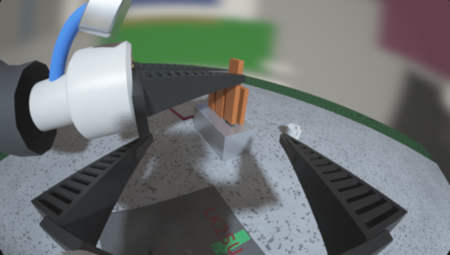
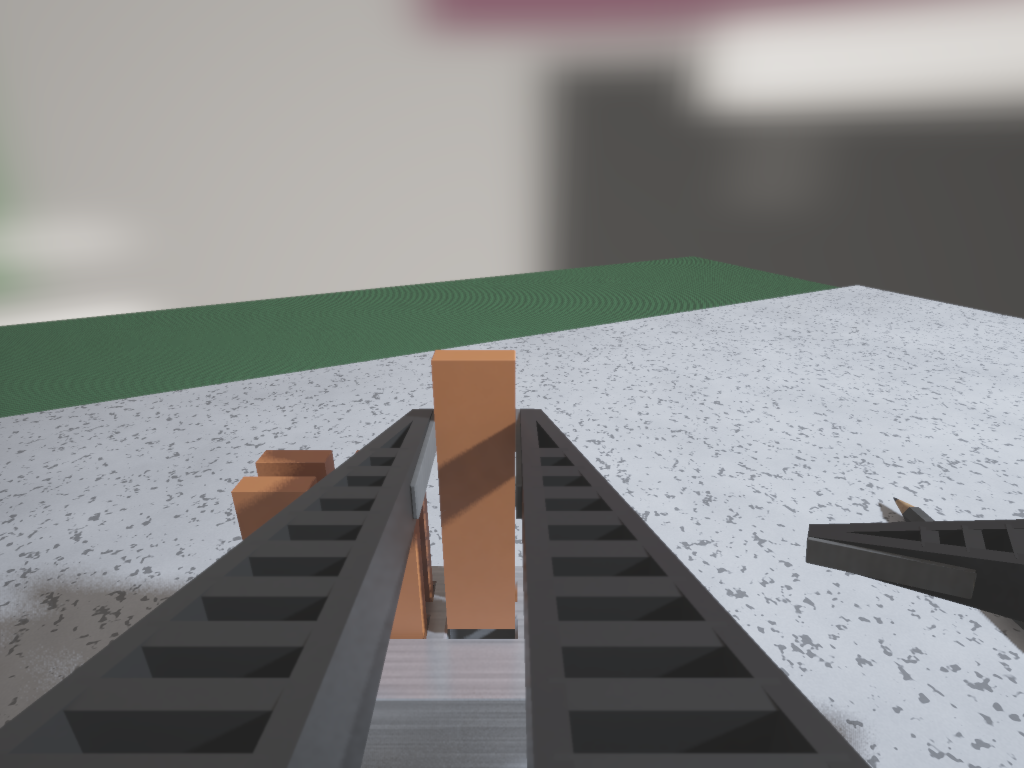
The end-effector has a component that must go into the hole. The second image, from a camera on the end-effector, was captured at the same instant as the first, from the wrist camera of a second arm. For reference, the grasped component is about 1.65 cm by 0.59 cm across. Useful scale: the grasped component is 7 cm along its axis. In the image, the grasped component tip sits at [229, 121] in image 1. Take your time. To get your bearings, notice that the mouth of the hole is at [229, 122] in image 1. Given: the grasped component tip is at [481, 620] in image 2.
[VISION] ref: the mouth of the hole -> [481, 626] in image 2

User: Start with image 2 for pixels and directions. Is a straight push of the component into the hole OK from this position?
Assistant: Yes. It's lined up and straight, so push it straight in.

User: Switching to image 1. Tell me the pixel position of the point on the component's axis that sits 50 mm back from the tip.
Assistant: [234, 78]

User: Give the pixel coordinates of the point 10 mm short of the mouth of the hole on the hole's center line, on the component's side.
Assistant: [230, 115]

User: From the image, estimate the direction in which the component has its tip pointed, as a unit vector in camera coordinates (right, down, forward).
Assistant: [-0.09, 0.86, 0.50]

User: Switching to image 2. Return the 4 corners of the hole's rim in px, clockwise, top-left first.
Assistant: [449, 616], [515, 616], [515, 636], [446, 636]

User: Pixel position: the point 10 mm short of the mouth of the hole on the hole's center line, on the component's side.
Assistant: [480, 595]

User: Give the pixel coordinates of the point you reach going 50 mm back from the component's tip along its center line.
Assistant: [476, 444]

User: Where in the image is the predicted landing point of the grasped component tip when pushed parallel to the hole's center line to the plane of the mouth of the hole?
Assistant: [482, 626]

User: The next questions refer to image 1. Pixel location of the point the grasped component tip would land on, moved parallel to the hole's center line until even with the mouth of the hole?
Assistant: [229, 122]
